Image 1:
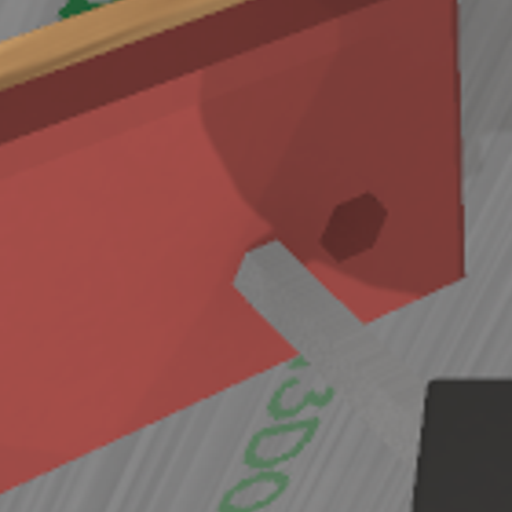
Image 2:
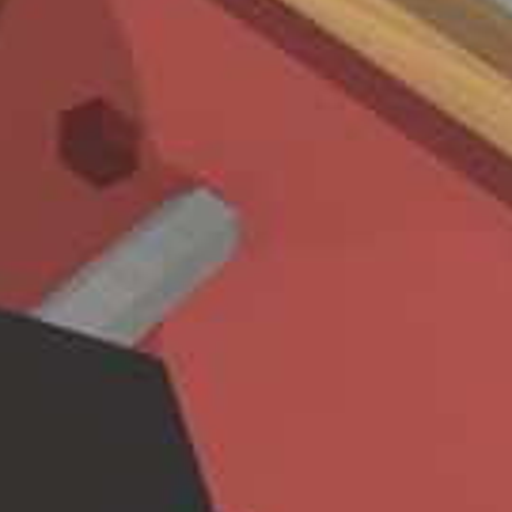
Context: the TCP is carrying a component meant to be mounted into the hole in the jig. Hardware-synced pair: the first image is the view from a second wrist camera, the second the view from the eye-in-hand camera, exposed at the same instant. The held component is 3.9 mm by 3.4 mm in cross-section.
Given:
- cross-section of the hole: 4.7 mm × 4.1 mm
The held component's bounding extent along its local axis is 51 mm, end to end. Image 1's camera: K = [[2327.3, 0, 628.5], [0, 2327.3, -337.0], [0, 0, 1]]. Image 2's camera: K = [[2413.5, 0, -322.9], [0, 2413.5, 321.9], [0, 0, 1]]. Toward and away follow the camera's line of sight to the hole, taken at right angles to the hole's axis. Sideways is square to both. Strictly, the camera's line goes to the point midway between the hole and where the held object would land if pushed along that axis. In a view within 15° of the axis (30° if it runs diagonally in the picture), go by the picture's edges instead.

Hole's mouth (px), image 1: (354, 227)
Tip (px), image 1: (261, 269)
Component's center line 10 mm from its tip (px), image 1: (351, 359)
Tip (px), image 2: (203, 224)
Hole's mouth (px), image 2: (98, 143)
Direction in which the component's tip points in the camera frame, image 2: [0.57, -0.38, 0.72]
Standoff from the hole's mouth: 0.2 mm
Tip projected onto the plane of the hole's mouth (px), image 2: (205, 222)
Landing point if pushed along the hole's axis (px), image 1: (259, 267)

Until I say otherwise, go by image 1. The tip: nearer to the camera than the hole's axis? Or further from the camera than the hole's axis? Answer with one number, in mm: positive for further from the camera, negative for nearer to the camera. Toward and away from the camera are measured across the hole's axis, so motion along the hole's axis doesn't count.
-3.2

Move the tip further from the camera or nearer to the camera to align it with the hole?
Further

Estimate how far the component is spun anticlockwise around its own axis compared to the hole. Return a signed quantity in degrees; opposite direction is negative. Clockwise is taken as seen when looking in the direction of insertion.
-1

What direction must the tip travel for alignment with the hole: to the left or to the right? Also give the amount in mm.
5.3 mm right

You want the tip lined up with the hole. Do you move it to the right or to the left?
Right

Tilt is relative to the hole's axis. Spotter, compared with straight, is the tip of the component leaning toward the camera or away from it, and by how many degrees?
Away from the camera, 3°

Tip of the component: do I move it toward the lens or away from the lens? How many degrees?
Toward the lens, 3°
